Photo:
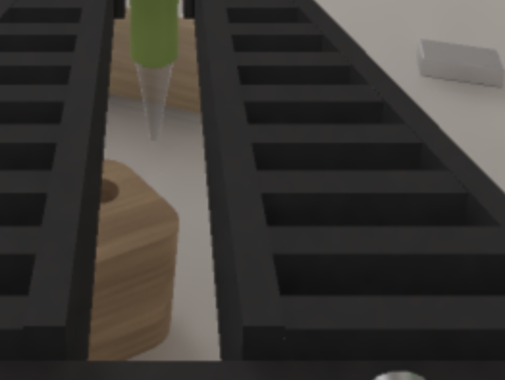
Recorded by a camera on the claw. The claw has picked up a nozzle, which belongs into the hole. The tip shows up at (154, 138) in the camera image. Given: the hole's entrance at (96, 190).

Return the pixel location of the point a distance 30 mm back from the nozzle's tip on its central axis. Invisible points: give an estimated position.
(154, 10)
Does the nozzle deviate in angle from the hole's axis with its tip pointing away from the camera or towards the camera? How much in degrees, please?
Away, 7°
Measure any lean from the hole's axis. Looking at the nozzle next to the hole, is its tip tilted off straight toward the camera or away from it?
Its tip is tilted off away from the camera.
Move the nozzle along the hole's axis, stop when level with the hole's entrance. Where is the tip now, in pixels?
(152, 167)
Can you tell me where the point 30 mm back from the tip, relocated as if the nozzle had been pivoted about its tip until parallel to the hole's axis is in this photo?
(164, 4)
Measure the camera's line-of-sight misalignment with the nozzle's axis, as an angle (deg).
54°
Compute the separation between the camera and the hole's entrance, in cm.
18.3 cm
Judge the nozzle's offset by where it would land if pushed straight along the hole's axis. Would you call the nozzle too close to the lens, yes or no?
No
